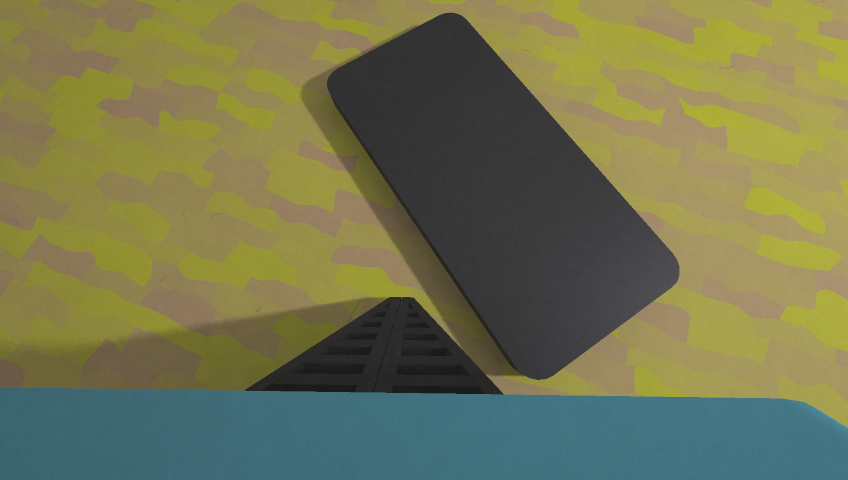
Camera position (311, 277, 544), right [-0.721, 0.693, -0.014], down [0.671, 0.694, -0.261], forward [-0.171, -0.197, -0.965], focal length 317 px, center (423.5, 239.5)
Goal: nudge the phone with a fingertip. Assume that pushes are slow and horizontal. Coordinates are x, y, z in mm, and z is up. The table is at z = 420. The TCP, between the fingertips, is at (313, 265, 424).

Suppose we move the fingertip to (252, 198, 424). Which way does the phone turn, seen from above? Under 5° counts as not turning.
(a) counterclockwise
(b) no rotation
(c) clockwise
c
